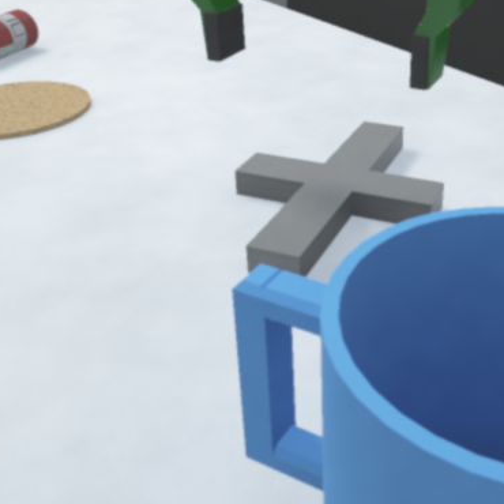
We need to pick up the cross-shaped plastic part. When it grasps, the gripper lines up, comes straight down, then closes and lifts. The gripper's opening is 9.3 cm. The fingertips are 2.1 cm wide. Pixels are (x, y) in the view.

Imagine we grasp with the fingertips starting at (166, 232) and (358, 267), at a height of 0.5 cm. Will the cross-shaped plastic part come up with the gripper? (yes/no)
yes
